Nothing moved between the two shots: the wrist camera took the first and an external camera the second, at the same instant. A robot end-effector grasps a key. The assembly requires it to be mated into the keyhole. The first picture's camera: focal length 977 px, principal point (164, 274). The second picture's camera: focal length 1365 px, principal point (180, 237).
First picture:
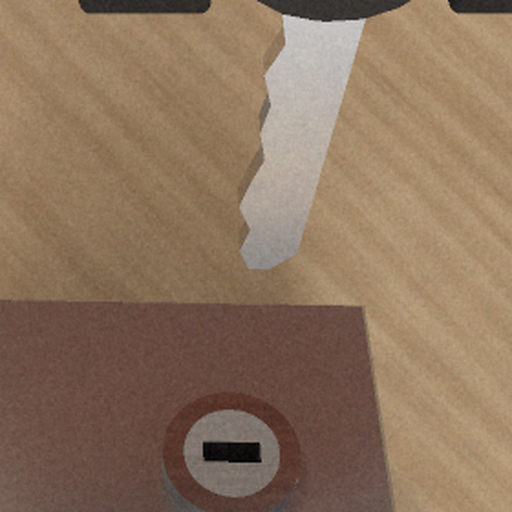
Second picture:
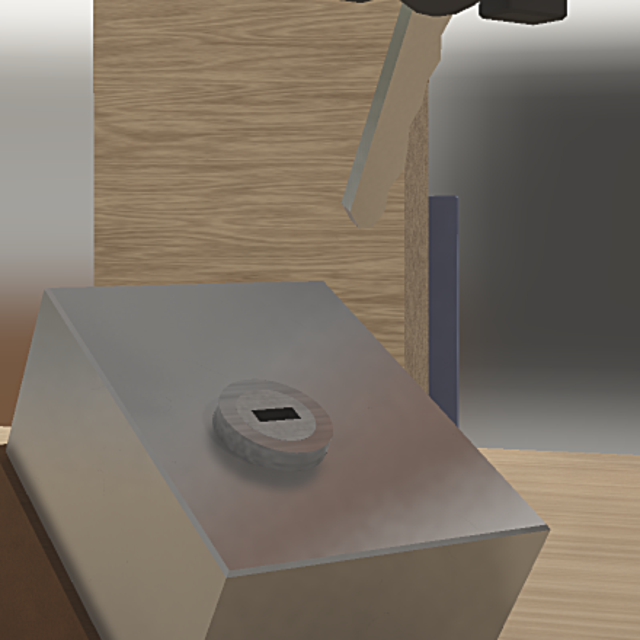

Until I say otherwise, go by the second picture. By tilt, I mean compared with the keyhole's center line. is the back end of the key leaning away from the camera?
no
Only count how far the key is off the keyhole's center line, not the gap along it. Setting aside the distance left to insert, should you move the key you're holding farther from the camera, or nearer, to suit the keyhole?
Farther
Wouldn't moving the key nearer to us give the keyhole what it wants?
No
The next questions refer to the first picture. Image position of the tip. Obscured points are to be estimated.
(257, 260)
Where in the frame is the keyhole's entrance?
(231, 452)
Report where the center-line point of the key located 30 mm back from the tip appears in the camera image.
(310, 43)
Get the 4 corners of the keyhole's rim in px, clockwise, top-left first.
(202, 441), (259, 442), (261, 462), (203, 462)
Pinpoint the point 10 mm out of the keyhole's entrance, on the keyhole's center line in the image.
(238, 416)
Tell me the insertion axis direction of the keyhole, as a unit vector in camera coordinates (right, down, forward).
[-0.03, 0.61, 0.79]
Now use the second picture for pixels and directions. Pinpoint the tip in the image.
(361, 223)
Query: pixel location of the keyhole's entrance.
(276, 414)
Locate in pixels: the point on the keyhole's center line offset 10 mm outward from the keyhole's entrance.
(293, 364)
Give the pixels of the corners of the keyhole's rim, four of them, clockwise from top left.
(250, 410), (292, 407), (301, 418), (259, 422)
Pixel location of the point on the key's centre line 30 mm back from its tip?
(420, 36)
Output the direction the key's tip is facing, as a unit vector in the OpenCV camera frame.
[-0.21, 0.85, 0.48]
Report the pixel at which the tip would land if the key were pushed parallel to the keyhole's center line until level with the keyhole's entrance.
(288, 429)
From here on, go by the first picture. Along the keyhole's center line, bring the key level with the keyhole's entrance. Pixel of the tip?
(229, 427)
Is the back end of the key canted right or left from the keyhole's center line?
Right
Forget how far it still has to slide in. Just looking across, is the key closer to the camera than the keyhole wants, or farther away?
farther away
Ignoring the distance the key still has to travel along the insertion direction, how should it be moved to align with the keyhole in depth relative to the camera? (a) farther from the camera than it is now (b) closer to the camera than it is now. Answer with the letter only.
b
